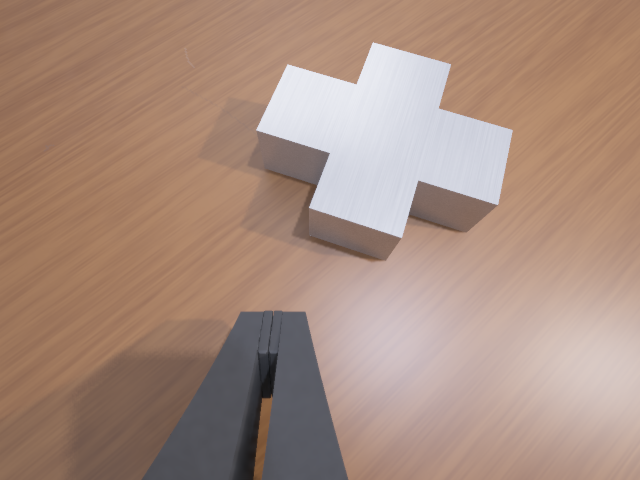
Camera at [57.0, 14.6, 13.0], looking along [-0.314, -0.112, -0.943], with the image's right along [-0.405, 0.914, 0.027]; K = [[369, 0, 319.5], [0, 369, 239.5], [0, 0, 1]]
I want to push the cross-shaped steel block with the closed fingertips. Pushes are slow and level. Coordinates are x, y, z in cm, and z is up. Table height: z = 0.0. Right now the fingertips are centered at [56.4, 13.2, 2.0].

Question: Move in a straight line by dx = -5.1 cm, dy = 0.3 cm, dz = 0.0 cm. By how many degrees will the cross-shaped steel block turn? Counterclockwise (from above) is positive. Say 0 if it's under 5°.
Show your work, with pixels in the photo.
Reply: The push goes from [274, 333] to [351, 192].
In the photo, it goes mostly up.
The center of mass is at [379, 150]. Projected to the push's height, it's at [383, 138].
The push's line passes through the center of mass.
Pushing up, through the center of mass, slides it with almost no turn.
Answer: 0

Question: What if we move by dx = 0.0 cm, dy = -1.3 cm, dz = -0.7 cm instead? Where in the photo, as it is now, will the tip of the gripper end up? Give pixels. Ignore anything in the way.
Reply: [238, 317]

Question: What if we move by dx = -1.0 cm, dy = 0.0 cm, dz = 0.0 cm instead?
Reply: [289, 302]

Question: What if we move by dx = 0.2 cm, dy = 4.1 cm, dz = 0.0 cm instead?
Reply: [407, 402]
